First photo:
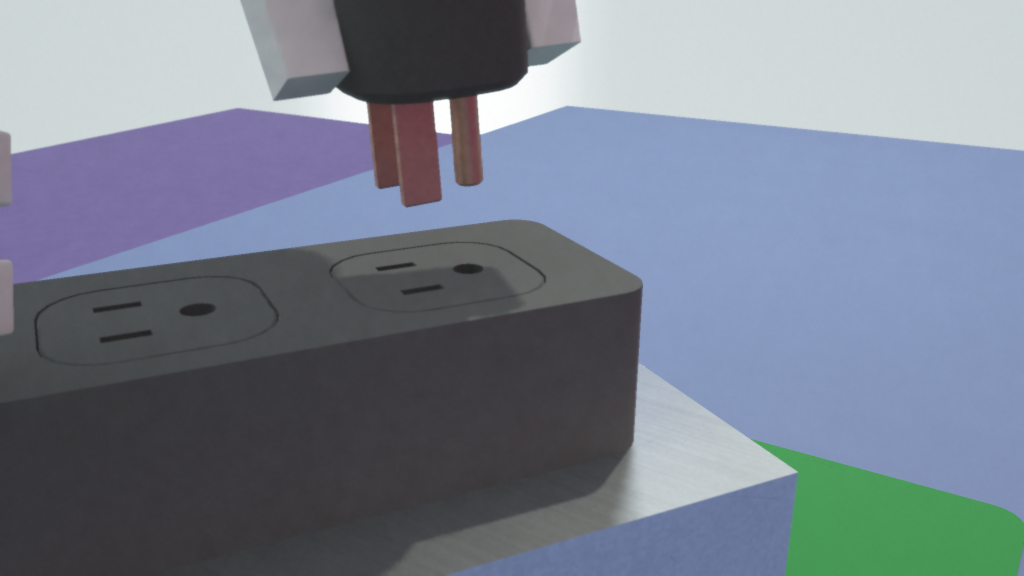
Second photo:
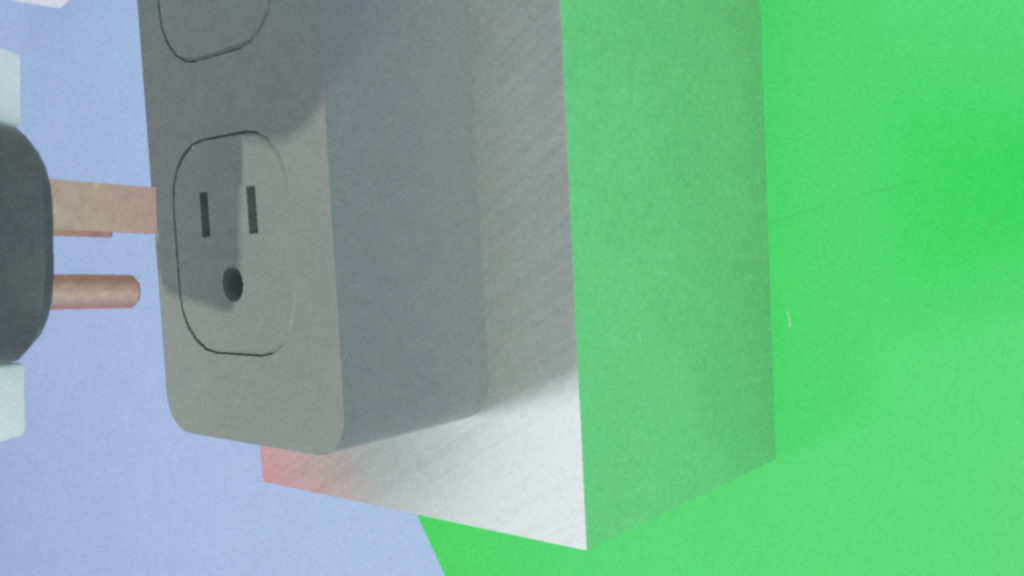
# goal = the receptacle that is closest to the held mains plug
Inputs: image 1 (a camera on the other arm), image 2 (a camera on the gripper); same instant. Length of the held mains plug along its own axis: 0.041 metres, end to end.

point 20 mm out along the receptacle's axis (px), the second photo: [102, 251]
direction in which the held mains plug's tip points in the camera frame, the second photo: [0.64, -0.01, 0.77]
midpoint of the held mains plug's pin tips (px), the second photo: [133, 249]
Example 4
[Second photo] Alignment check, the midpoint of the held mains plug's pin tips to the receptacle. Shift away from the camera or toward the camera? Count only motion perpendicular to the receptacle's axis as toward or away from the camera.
toward
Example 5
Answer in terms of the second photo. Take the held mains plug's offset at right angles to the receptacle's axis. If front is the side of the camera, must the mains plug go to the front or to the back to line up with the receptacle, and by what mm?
To the front, 1.0 mm.
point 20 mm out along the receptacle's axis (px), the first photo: [434, 158]
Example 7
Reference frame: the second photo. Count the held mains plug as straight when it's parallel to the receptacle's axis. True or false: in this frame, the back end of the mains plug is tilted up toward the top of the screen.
True
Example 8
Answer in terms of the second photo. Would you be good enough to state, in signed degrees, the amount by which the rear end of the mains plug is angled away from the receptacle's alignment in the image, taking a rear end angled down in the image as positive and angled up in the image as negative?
-4°
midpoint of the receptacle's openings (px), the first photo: [436, 273]
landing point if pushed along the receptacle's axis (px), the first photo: [438, 275]
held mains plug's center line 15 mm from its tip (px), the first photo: [429, 98]
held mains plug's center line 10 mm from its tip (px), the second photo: [62, 247]
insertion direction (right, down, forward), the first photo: [-0.01, 0.94, 0.35]
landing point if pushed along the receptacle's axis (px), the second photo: [226, 245]
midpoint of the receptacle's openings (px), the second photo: [230, 245]
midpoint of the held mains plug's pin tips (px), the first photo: [437, 189]
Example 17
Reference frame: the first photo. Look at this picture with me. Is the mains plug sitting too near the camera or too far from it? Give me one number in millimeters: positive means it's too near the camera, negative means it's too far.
+0.9 mm
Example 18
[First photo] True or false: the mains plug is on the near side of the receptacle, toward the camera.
True
